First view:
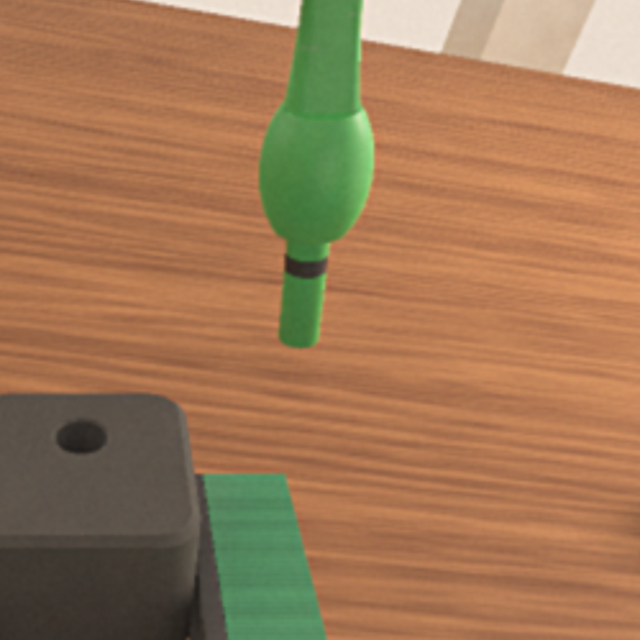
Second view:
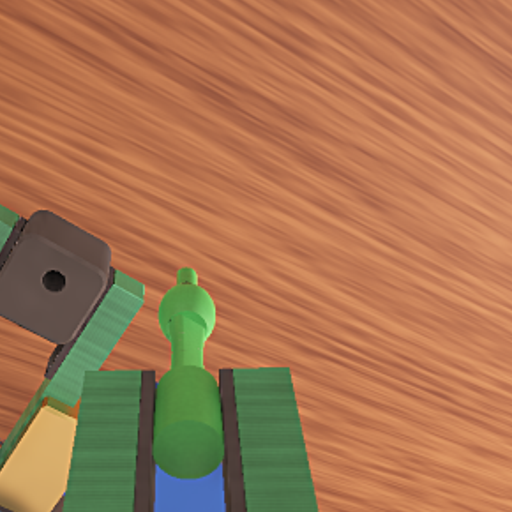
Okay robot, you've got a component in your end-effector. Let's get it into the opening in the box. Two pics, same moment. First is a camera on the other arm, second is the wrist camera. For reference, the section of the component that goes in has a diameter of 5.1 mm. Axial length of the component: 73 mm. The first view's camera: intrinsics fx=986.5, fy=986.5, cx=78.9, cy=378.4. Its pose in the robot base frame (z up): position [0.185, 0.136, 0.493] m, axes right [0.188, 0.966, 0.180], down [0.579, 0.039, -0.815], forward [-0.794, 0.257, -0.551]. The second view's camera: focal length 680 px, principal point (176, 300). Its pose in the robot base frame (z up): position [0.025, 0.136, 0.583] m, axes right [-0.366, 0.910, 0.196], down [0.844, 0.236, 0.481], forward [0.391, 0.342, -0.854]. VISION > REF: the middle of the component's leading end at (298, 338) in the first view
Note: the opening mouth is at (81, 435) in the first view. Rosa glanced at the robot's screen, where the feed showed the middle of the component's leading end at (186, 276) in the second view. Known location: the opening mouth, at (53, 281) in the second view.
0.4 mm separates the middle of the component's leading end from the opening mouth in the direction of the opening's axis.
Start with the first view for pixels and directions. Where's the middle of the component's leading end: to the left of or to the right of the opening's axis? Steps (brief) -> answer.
Leading end at (298, 338), opening at (81, 435)
Gap along the axis ≈ 0.4 mm
Pushed straight in, it lands at (297, 340)
Its miss has a component of 206.8 px to the right
Scale that way ≈ 8.37 px/mm
Offset = 206.8 / 8.37 = 24.7 mm
Final answer: Right
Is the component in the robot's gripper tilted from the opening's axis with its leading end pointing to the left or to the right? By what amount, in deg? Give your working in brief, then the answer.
Leading end at (298, 338)
30 mm back along its center line: (320, 110)
If it were straight, that would be at (333, 111)
The difference has a component of 12.8 px to the left
At about 9.27 px/mm, that's 12.8 / 9.27 = 1.4 mm
Its tail end leans asin(1.4 / 30) = 3° that way, so its leading end points to the right
Final answer: 3° right
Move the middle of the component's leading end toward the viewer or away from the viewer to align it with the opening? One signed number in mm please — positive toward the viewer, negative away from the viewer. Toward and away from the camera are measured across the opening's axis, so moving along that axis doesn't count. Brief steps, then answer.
The first view: leading end at (298, 338), opening at (81, 435)
The second view: leading end at (186, 276), opening at (53, 281)
Let g be the gap along the axis, d the offset away from the first view's camera, and s the offset to the right in the first view
s ≈ 24.7 mm
In the first view it looks 12.5 mm out along the axis: 0.77 g + 0.63 d - 0.09 s = 12.5
In the second view it looks -11.9 mm out along the axis: 0.43 g - 0.85 d + 0.3 s = -11.9
Solving: g = 0.4 mm, d = 22.9 mm
Final answer: +22.9
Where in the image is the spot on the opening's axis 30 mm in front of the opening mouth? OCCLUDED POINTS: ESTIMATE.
(81, 190)
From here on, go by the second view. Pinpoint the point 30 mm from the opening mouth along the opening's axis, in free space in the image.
(34, 338)
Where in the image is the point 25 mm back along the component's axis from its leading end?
(186, 318)
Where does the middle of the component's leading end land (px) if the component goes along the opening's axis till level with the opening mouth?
(186, 275)
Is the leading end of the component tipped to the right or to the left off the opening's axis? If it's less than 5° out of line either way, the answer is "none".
none
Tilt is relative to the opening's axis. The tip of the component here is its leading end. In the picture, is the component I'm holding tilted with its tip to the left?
No
